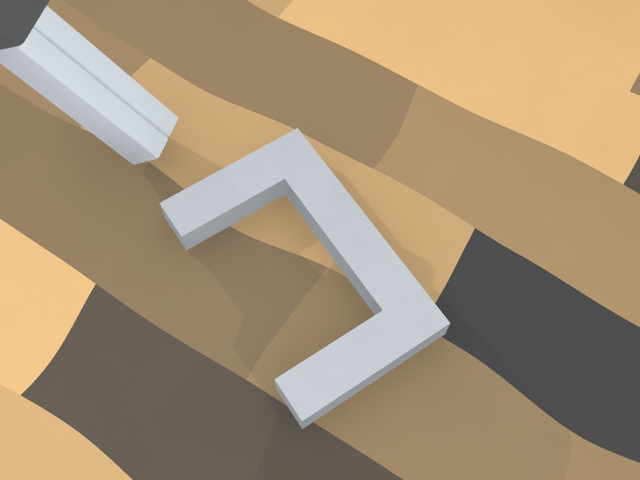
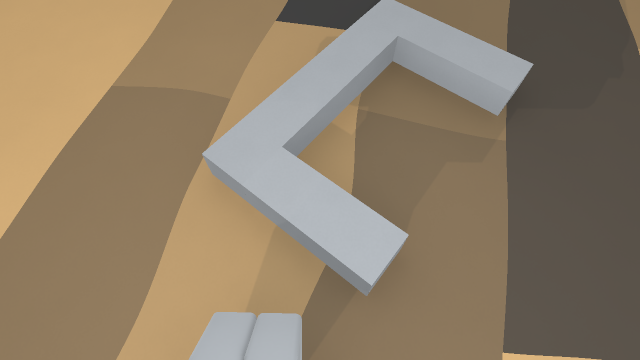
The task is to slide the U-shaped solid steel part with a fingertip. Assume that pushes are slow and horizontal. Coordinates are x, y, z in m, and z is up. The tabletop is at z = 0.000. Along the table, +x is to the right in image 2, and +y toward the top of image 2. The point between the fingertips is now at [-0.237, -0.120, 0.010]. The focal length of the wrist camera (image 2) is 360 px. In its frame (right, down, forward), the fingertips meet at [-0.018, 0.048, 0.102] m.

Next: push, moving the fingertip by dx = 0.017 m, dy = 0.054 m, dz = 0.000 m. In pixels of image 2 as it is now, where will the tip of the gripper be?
[317, 183]

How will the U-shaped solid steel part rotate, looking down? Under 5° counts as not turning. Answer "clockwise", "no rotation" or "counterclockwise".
no rotation
